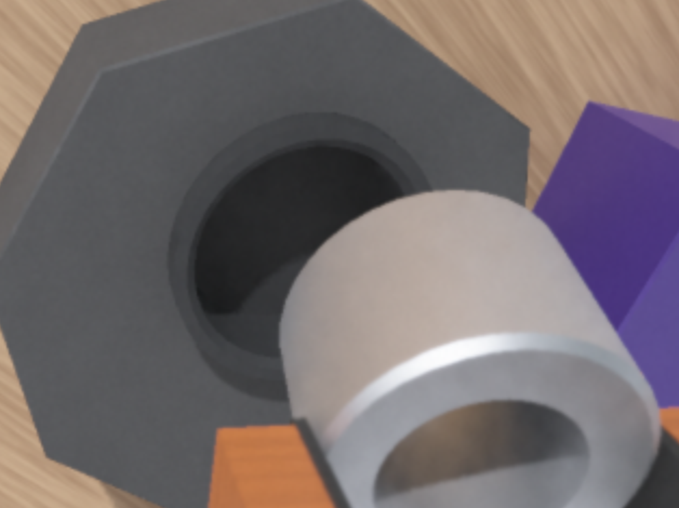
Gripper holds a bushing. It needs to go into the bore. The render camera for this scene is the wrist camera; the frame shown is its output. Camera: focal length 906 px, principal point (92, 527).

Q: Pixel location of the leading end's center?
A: (419, 322)
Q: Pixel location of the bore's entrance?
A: (305, 263)
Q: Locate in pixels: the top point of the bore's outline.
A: (323, 149)
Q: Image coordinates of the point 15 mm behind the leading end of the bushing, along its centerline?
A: (446, 396)
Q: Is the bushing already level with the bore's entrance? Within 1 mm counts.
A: No
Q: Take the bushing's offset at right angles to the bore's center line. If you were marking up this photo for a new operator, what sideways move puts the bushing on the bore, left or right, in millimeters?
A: Left, 5 mm
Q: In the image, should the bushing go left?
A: Yes
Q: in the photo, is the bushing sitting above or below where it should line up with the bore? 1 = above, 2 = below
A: 1
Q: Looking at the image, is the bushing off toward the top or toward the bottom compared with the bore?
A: It's off toward the top of the image.
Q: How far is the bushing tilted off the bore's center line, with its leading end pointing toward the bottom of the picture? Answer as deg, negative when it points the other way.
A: -6
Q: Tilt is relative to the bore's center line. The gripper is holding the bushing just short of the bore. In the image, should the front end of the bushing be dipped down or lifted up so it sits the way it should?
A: down
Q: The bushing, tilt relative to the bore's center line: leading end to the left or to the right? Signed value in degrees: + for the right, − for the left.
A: 8
